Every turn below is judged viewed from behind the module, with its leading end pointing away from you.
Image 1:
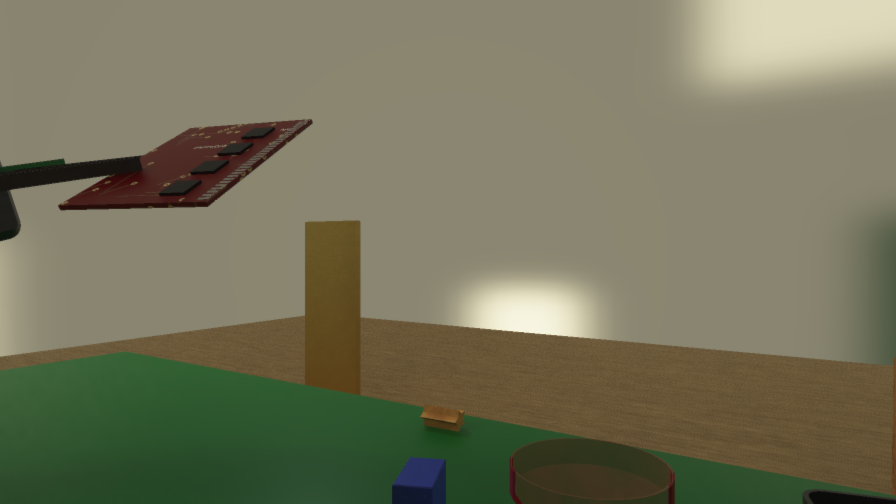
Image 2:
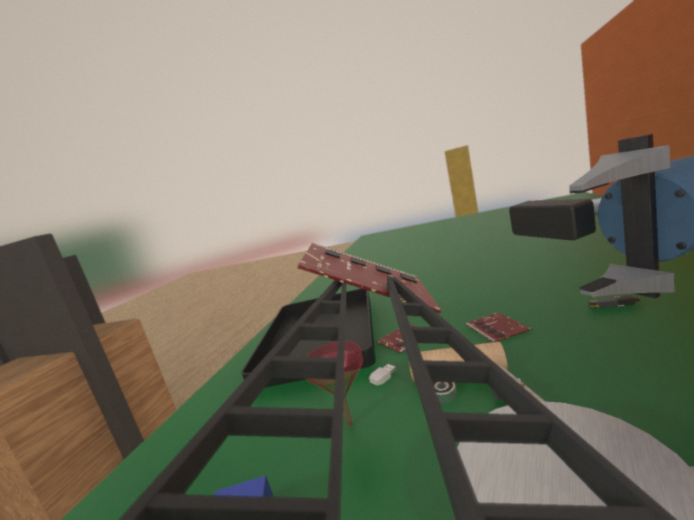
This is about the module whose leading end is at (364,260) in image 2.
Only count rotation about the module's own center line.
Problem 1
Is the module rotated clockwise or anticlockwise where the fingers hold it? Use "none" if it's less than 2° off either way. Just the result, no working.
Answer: clockwise
